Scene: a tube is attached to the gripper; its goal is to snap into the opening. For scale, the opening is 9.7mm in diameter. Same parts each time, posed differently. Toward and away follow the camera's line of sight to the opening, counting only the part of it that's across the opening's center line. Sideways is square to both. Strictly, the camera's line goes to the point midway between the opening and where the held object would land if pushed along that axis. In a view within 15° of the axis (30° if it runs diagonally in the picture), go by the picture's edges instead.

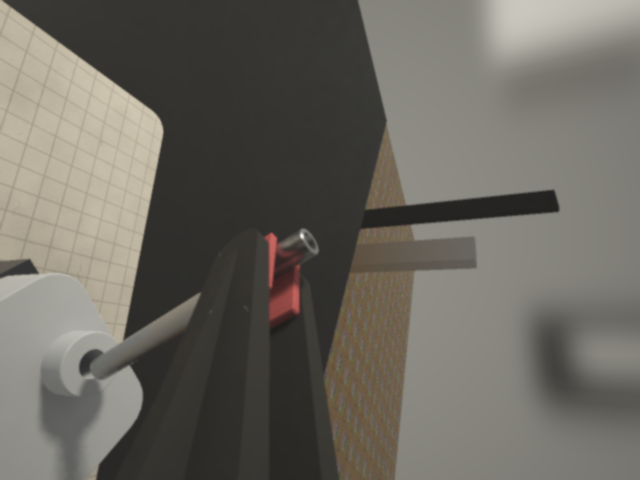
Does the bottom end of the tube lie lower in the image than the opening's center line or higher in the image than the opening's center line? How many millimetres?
1.1 mm lower
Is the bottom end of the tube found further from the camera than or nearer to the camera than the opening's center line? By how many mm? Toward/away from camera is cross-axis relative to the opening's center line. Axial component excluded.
0.8 mm nearer
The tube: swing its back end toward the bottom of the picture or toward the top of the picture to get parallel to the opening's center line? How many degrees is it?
24.5° down

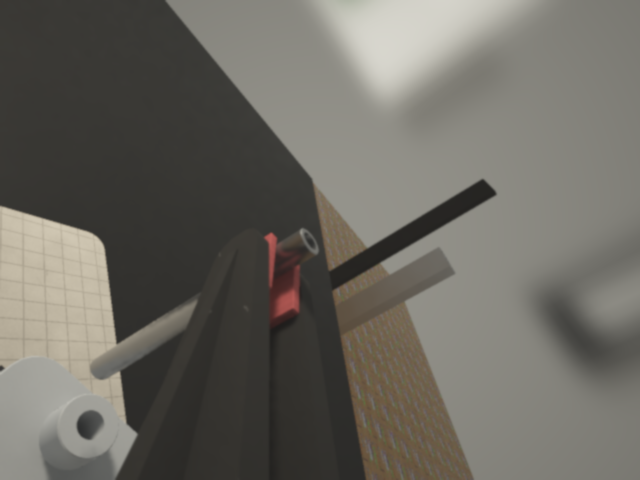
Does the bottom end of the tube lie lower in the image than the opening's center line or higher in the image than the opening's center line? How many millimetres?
14.0 mm higher
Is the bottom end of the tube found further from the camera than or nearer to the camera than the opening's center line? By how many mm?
0.2 mm nearer
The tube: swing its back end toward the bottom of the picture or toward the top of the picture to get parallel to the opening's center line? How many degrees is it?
1.3° up

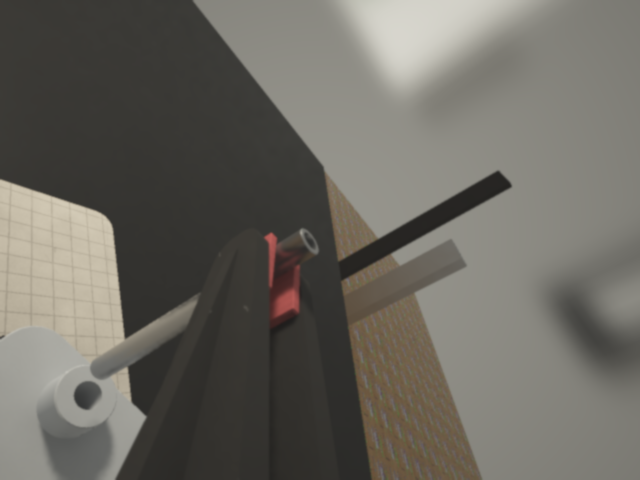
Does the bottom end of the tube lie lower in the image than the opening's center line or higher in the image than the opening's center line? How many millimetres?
5.4 mm higher
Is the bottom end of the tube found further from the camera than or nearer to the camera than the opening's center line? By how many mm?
0.5 mm nearer
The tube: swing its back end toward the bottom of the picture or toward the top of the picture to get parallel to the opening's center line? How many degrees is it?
0.0°

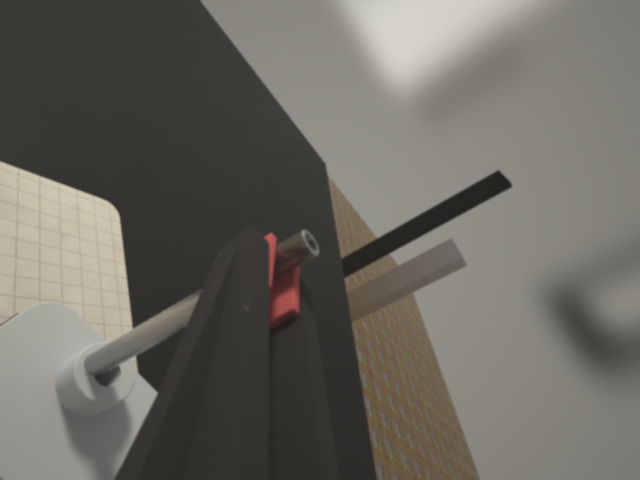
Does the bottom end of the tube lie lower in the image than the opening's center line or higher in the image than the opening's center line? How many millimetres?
4.1 mm higher
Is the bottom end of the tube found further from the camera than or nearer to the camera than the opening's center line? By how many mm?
2.3 mm nearer
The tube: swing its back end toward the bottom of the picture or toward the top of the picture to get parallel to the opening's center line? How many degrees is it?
1.3° up

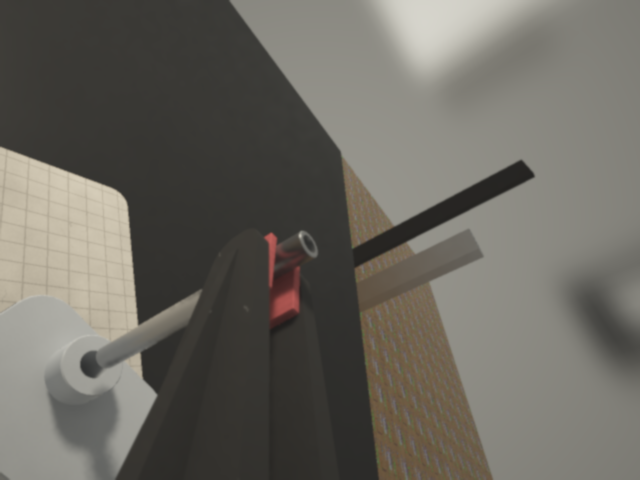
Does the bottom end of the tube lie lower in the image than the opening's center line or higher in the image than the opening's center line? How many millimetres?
0.1 mm lower
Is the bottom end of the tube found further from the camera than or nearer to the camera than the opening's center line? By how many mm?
0.2 mm nearer
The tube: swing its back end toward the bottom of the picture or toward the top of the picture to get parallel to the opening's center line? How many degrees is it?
0.0°

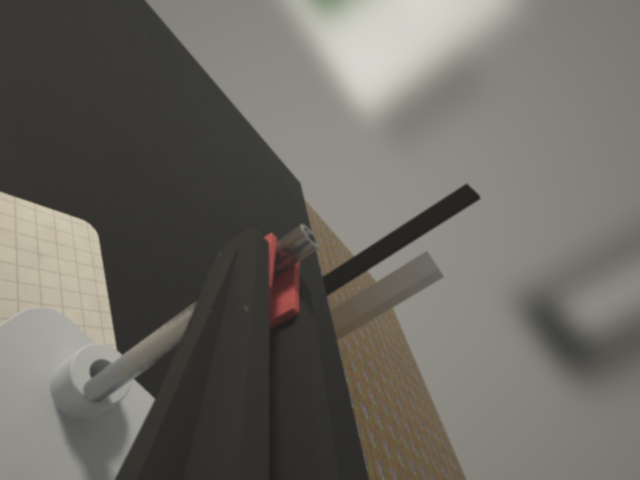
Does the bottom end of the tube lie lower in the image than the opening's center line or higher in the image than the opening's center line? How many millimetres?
3.1 mm lower
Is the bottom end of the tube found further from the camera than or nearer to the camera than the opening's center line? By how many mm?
6.0 mm nearer
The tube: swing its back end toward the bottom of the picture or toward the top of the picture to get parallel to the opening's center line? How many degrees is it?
1.2° down

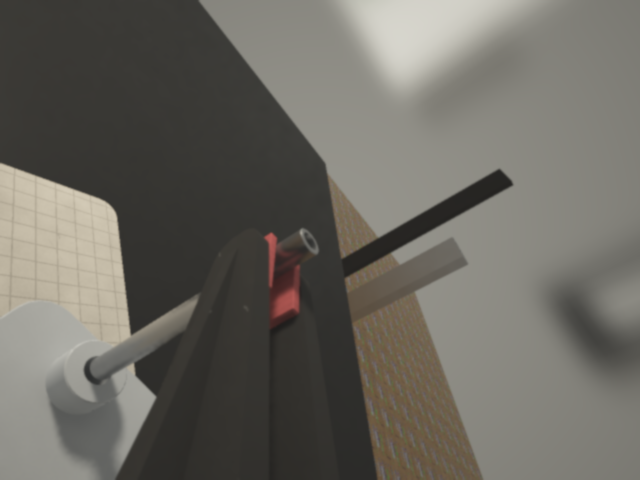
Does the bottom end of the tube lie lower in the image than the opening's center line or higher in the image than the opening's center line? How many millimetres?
0.0 mm
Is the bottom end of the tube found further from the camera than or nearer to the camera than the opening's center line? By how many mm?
0.0 mm
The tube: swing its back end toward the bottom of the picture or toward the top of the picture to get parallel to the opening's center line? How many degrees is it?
0.0°

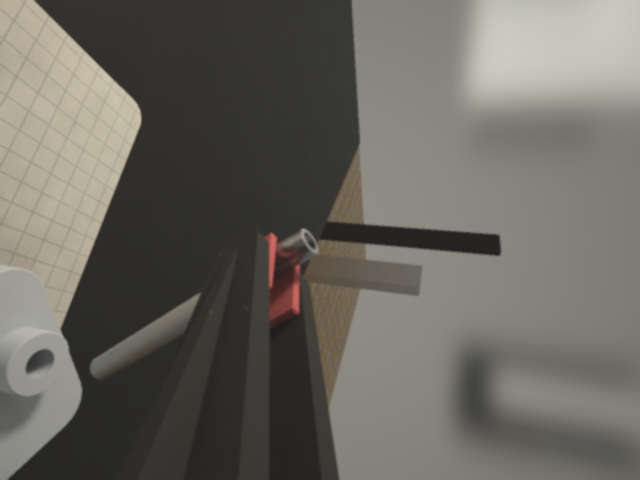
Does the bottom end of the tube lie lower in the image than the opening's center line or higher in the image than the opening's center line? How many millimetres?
2.9 mm higher
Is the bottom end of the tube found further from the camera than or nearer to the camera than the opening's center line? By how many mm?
2.0 mm further
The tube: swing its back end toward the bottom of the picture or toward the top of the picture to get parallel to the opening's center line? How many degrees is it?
27.9° down
